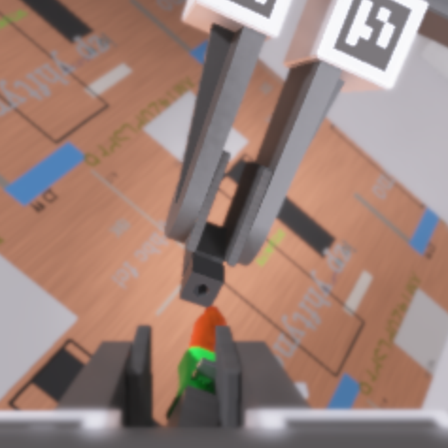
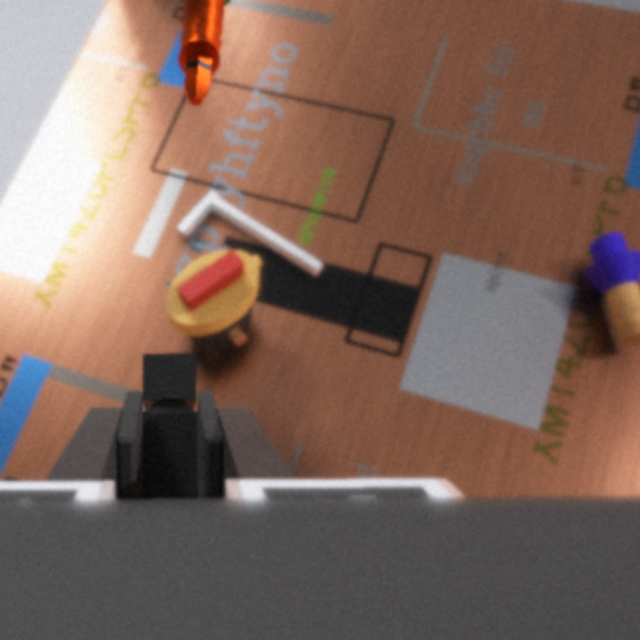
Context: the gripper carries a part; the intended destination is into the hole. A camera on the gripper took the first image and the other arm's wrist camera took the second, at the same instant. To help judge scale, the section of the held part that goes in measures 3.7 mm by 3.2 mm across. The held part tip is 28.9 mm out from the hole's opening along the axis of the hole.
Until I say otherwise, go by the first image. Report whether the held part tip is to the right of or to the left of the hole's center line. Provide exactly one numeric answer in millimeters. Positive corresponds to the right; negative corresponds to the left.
2.6
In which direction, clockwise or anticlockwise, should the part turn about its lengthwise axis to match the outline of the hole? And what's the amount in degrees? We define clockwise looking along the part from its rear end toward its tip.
Can't tell exactly from this view: probably between 6° clockwise and 28° anticlockwise. A closer look or another angle would help.
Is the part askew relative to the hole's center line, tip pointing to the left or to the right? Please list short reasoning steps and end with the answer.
Tip at (213, 309)
20 mm back along its center line: (197, 385)
If it were straight, that would be at (209, 392)
The difference has a component of 12.0 px to the left
At about 6.58 px/mm, that's 12.0 / 6.58 = 1.8 mm
Its rear end leans asin(1.8 / 20) = 5° that way, so its tip points to the right
Answer: Right
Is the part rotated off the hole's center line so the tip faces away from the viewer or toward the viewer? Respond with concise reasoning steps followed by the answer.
If it were straight, the part would be seen about 39° from end-on
It's seen about 36° from end-on
Its rear end leans 39 - 36 = 3° toward the viewer, so its tip points away from the viewer
Answer: Away
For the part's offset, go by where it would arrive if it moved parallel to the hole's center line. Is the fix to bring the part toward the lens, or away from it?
Away from the lens, 18.4 mm.
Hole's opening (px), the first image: (201, 290)
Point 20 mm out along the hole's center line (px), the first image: (196, 351)
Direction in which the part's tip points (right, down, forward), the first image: [0.14, -0.67, 0.73]
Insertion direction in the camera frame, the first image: [0.05, -0.72, 0.69]
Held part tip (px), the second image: (195, 102)
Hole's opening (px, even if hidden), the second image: (169, 360)
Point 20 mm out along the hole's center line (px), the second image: (168, 230)
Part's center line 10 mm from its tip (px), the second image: (202, 27)
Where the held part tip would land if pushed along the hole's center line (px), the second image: (197, 324)
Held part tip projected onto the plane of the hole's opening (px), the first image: (218, 219)
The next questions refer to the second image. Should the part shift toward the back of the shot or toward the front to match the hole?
Toward the back
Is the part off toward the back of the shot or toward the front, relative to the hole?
Toward the front
